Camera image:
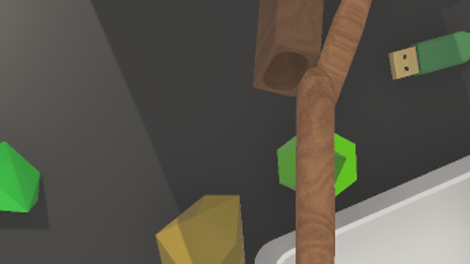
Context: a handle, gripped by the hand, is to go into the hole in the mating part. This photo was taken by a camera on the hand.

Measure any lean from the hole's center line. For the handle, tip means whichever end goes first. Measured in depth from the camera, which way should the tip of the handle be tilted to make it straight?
Away from the camera

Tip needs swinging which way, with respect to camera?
Away from the camera.

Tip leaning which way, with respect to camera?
Toward the camera.

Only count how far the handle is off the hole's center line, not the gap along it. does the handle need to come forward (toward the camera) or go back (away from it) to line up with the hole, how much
back, 6 mm

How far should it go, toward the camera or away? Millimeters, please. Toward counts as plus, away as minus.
-6 mm

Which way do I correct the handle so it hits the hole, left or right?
left

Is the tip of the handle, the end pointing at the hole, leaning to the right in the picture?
No

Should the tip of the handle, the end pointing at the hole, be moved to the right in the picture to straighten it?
Yes

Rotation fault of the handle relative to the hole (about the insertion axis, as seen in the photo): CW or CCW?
CCW

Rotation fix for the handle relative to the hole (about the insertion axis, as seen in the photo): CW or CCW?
CW

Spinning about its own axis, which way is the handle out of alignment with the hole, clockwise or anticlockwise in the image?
It's out anticlockwise.
